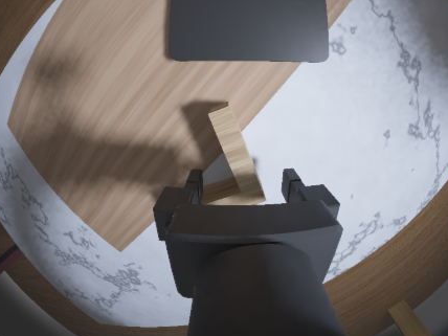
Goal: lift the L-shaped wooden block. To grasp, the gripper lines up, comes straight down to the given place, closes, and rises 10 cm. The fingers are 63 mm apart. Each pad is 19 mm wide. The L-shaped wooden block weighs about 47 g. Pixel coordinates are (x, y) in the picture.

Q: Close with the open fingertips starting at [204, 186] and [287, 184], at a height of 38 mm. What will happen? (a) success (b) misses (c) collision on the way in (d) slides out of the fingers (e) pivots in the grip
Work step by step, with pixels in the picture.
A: Way in: clear.
Between the pads: nothing. They close 4 mm short of it.
Answer: b
